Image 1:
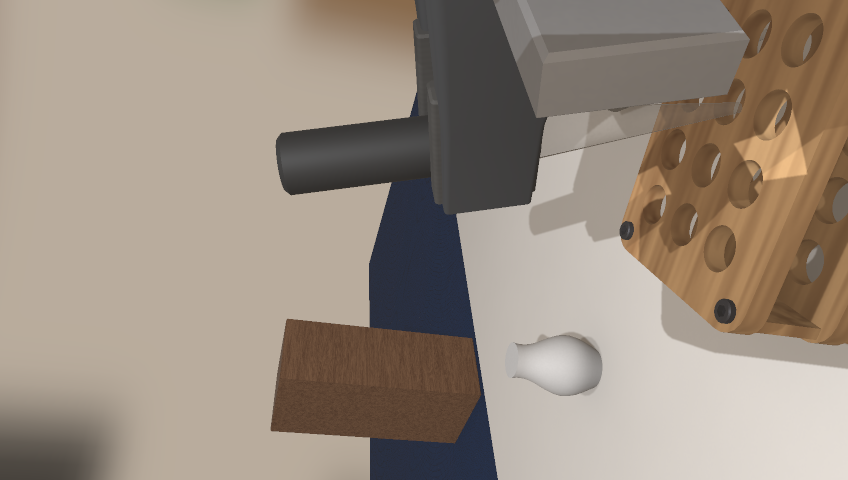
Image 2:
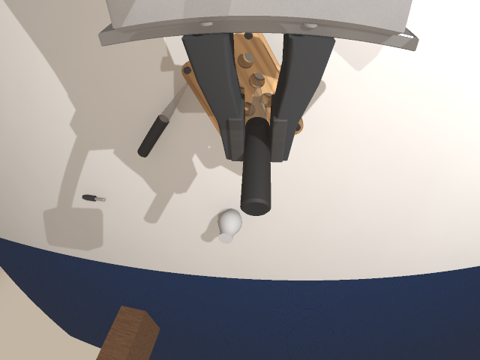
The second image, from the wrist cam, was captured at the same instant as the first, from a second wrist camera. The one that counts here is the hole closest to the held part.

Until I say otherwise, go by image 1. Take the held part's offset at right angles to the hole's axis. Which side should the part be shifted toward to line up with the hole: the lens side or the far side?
the far side
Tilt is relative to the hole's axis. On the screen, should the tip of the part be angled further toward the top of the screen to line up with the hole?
No
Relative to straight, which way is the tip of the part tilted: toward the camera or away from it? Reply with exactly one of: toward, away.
toward
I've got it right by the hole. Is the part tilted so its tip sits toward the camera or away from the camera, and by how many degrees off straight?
Tip toward the camera, 4°
